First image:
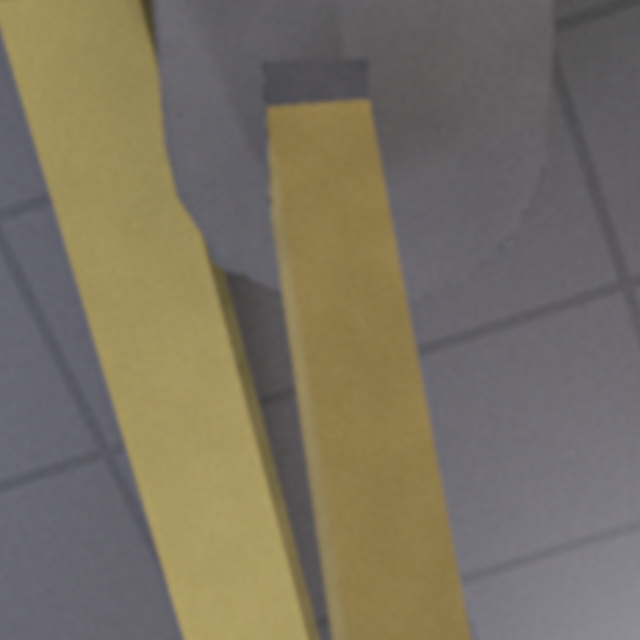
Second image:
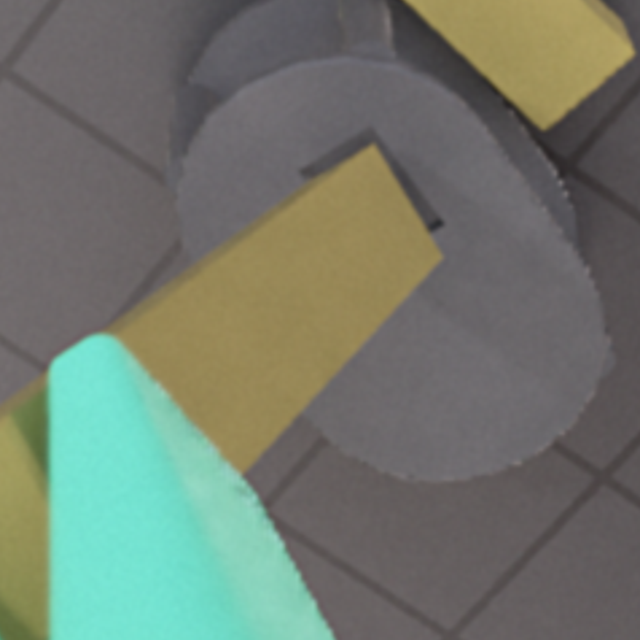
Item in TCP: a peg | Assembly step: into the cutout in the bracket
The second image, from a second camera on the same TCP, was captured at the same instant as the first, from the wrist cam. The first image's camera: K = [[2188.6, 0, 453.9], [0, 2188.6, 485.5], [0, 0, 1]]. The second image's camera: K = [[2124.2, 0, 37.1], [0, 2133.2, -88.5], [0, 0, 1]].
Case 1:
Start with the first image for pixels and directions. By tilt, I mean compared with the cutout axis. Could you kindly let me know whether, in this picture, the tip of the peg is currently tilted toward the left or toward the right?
The tip is tilted toward the left.

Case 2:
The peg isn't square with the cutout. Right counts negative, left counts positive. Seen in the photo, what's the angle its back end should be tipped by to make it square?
6°

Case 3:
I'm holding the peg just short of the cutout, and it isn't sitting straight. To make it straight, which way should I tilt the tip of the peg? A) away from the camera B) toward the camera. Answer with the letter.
A

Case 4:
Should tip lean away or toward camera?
away

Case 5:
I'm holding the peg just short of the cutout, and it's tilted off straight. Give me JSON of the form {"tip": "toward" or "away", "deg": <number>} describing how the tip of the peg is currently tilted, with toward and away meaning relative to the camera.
{"tip": "toward", "deg": 21}
